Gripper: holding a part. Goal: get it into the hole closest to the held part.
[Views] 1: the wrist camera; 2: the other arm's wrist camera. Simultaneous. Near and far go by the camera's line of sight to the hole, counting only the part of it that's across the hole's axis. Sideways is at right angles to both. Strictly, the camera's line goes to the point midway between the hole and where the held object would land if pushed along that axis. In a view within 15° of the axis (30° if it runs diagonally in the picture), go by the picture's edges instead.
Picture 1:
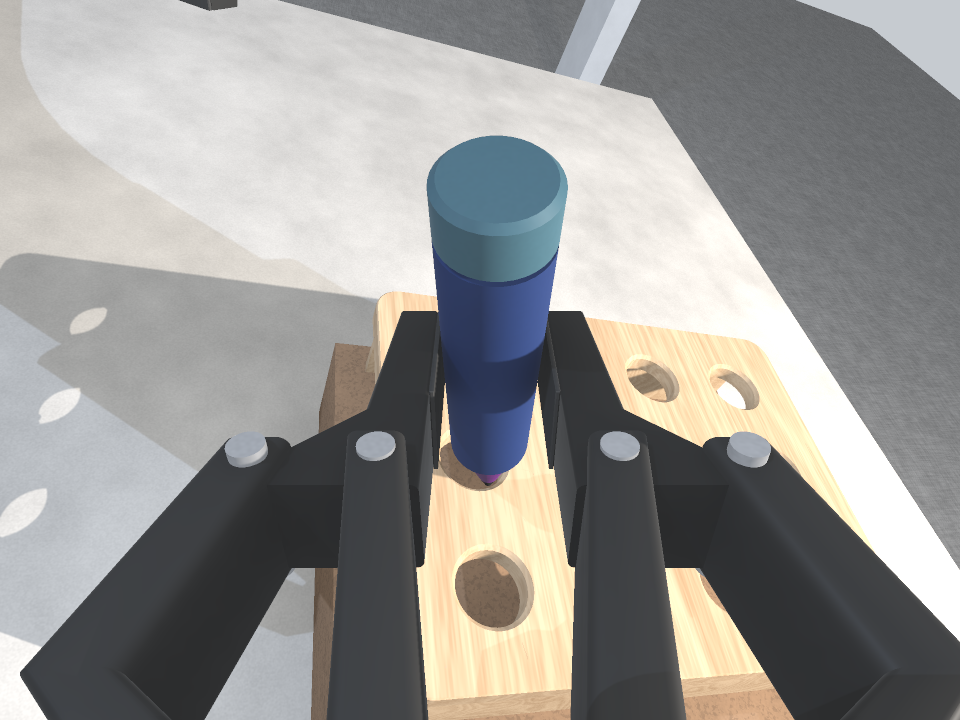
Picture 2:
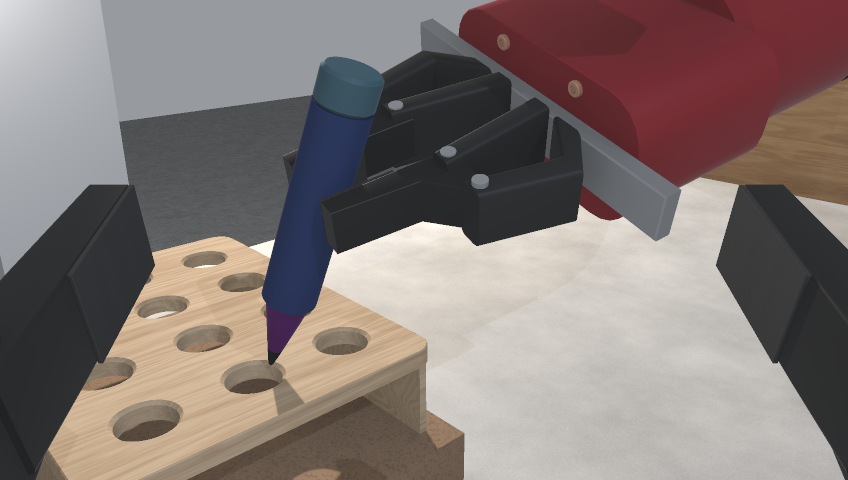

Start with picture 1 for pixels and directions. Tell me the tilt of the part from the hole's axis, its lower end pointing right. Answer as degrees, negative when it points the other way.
12

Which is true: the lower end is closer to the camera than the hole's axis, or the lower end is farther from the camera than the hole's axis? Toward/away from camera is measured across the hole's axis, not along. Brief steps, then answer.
Picture 1: lower end at (488, 483), hole at (474, 456)
Picture 2: lower end at (271, 363), hole at (253, 376)
Let g be the gap along the axis, d the offset away from picture 1's camera, and s the offset to the right in picture 1
s ≈ 6.7 mm
In picture 1 it looks -3.8 mm out along the axis: 0.6 g + 0.8 d - 0.03 s = -3.8
In picture 2 it looks 3.3 mm out along the axis: 0.86 g + 0.08 d + 0.5 s = 3.3
Solving: g = 0.4 mm, d = -4.8 mm
Answer: closer

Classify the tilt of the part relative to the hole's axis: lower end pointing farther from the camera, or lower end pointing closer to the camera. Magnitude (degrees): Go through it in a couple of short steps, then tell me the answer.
Lower end at (488, 483)
50 mm back along its center line: (490, 387)
If it were straight, that would be at (570, 360)
The difference has a component of 53.3 px closer to the camera
At about 3.61 px/mm, that's 53.3 / 3.61 = 14.8 mm
Its rear end leans asin(14.8 / 50) = 17° that way, so its lower end points farther from the camera
Answer: farther, 17°
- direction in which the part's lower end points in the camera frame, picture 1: [0.00, 0.53, 0.85]
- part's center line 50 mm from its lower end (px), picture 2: (307, 234)
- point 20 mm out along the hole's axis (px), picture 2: (247, 318)
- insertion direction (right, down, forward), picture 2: [0.00, 0.94, 0.35]
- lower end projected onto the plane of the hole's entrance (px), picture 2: (271, 364)
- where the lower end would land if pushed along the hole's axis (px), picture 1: (487, 483)

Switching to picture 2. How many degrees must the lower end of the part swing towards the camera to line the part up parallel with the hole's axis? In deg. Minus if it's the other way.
14

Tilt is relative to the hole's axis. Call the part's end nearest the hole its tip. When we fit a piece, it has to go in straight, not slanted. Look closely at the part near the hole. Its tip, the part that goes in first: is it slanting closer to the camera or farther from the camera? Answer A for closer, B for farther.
B
